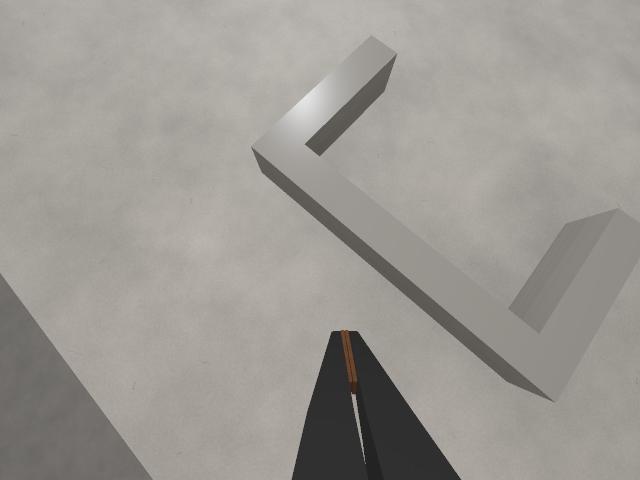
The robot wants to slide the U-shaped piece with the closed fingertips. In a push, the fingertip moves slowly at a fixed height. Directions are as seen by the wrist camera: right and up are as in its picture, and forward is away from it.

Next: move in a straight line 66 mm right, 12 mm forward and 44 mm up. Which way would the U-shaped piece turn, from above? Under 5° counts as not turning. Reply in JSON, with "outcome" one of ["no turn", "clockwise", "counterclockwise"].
{"outcome": "counterclockwise"}

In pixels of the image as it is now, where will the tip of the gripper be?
(484, 232)

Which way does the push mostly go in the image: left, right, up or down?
right
